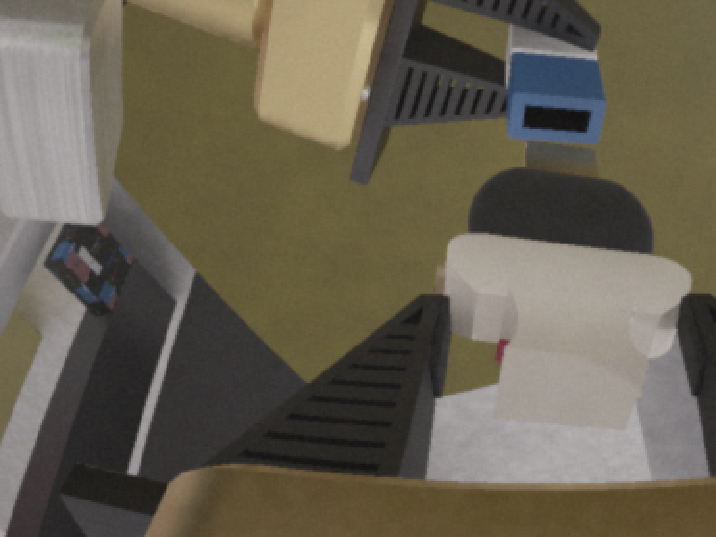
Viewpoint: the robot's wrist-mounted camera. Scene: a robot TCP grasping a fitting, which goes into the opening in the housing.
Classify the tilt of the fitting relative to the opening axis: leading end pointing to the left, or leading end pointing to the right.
Right
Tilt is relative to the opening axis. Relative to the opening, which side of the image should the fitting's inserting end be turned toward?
Left
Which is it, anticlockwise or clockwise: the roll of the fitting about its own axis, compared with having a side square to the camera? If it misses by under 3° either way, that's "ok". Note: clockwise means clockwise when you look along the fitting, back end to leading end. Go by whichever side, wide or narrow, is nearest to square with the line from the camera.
Clockwise
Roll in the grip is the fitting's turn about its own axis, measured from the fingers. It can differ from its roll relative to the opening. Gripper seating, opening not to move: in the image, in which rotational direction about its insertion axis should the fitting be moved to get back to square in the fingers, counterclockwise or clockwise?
Counterclockwise
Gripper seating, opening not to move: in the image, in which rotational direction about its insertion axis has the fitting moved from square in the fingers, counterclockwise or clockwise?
Clockwise
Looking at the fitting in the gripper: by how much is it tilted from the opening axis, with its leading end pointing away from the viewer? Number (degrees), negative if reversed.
12.4
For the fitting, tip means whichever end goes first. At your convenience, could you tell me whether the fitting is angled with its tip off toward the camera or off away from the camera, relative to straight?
Away
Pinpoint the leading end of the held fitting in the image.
(558, 156)
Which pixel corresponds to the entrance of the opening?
(556, 119)
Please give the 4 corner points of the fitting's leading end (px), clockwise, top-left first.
(527, 140), (592, 149), (587, 171), (524, 163)
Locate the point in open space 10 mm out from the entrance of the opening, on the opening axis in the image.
(559, 144)
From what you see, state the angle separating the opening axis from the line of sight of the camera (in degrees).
36.3°
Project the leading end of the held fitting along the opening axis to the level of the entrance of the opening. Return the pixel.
(554, 122)
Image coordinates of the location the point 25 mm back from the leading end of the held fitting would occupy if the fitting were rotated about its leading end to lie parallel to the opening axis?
(566, 232)
